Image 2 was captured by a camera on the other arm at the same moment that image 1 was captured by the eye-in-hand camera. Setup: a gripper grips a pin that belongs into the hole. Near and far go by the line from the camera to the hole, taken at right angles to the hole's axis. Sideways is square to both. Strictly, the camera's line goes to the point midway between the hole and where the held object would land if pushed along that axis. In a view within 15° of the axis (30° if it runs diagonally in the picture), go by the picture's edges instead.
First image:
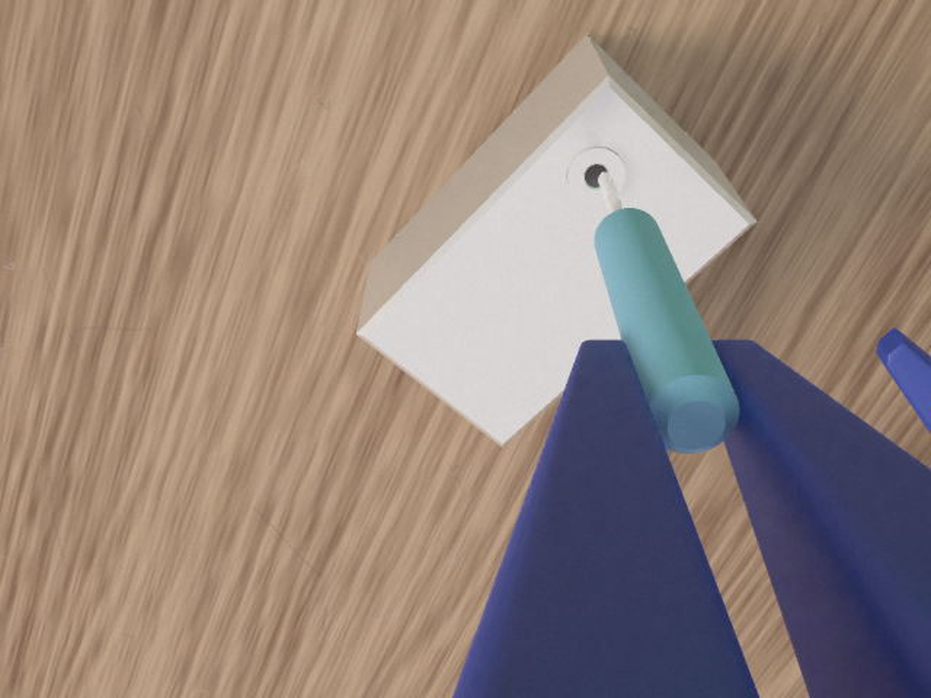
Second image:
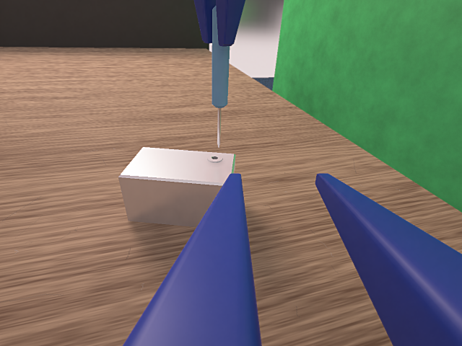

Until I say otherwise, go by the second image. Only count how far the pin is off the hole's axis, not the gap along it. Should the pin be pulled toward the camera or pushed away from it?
pulled
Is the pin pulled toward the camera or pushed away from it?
pushed
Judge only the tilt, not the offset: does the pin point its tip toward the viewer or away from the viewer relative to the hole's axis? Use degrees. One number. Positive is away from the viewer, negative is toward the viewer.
0
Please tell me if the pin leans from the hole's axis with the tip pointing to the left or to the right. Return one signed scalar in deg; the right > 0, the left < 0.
0
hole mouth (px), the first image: [596, 176]
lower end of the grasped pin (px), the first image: [602, 172]
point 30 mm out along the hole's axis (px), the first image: [617, 236]
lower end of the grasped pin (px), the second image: [218, 147]
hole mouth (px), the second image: [214, 157]
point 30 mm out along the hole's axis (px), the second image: [215, 117]
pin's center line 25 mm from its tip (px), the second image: [219, 113]
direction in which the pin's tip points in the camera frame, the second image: [-0.04, 0.84, 0.54]
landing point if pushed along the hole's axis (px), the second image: [218, 156]
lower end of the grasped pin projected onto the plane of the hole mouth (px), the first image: [597, 160]
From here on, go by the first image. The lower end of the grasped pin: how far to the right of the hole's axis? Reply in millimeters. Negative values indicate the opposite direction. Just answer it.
1.2
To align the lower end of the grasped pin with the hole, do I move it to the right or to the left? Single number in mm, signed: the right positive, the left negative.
-1.2
